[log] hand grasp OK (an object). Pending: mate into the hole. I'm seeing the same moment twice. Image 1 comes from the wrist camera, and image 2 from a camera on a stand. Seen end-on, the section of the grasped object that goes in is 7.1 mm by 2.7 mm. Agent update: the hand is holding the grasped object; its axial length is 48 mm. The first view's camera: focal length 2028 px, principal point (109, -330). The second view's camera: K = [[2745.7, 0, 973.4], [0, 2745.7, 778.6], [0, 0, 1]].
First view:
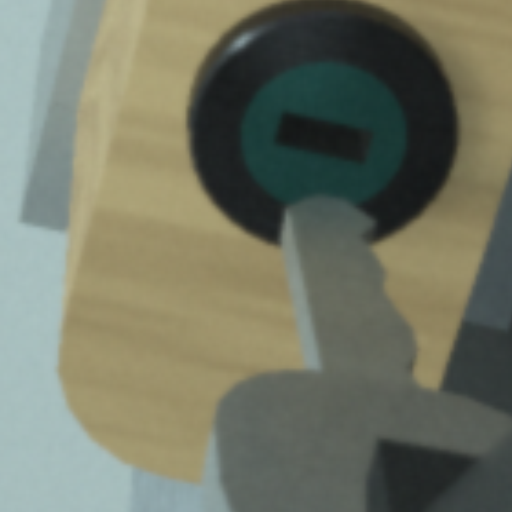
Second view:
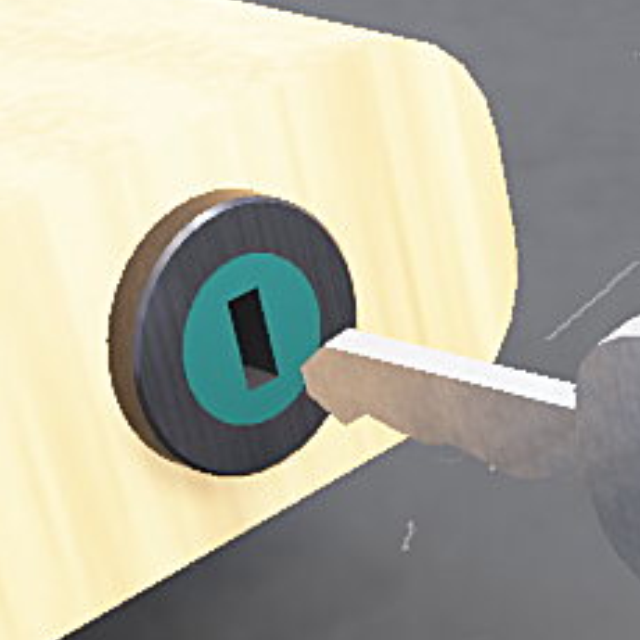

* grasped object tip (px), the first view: (326, 213)
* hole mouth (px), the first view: (323, 137)
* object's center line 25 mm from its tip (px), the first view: (371, 395)
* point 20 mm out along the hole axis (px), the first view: (345, 280)
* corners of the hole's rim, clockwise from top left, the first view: (282, 110), (374, 131), (364, 164), (272, 143)
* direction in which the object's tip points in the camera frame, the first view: [-0.01, -0.20, 0.98]
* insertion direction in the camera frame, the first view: [0.02, -0.28, 0.96]
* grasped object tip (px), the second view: (316, 372)
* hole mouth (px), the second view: (252, 339)
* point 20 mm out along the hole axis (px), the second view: (438, 398)
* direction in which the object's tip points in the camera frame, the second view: [-0.85, -0.26, 0.45]
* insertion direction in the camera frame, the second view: [-0.80, -0.29, 0.52]
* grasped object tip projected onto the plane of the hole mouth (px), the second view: (237, 346)
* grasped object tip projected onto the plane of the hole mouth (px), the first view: (317, 153)

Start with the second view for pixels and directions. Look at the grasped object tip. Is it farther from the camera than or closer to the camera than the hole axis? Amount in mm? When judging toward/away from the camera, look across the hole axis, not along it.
closer, 1.3 mm

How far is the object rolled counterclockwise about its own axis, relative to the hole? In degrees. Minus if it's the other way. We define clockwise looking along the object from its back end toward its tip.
2.6

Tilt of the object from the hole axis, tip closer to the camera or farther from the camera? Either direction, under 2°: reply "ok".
closer

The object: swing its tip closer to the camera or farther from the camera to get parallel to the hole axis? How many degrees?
farther, 4.5°

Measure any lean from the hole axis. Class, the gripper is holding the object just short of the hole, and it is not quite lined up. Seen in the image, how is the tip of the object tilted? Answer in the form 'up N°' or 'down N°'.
down 2.6°

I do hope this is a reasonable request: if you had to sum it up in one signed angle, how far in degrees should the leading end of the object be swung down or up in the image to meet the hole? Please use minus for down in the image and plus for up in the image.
+2.6°
